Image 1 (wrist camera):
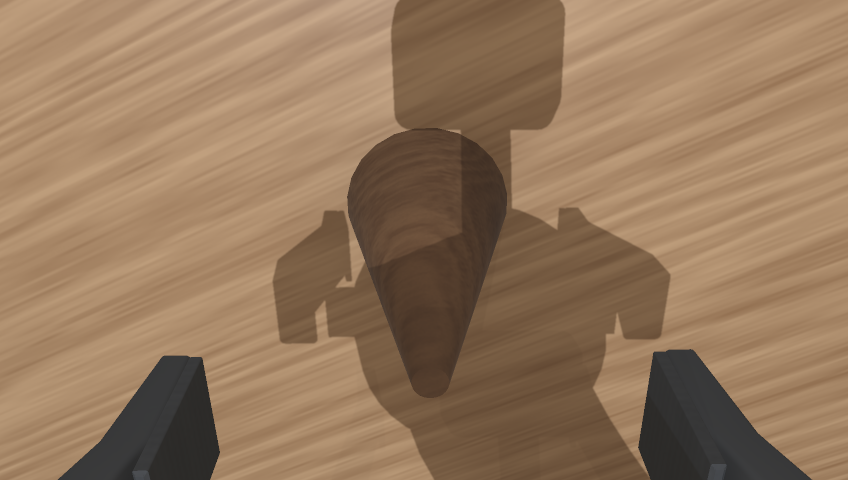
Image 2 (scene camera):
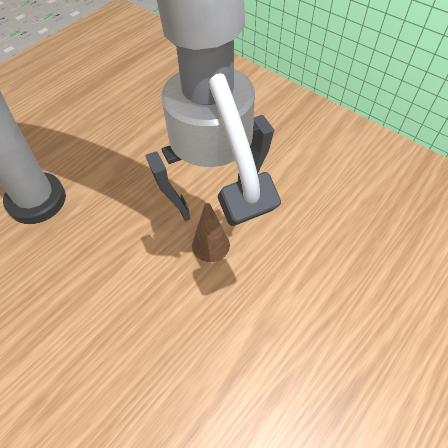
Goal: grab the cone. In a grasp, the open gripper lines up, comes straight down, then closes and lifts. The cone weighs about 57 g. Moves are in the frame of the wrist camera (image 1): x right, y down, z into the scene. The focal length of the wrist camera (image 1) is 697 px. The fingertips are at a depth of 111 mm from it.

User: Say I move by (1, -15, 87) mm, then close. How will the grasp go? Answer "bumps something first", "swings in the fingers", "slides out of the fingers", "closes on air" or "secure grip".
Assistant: secure grip

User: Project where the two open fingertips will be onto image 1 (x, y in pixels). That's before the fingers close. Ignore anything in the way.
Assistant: (308, 281) and (551, 278)

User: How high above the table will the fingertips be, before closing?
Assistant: 51 mm

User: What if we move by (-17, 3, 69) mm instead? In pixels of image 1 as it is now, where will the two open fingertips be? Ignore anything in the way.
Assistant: (226, 353) and (492, 350)

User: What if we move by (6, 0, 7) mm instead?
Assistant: (257, 396) and (665, 391)

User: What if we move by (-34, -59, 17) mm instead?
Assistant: (51, 62) and (427, 57)
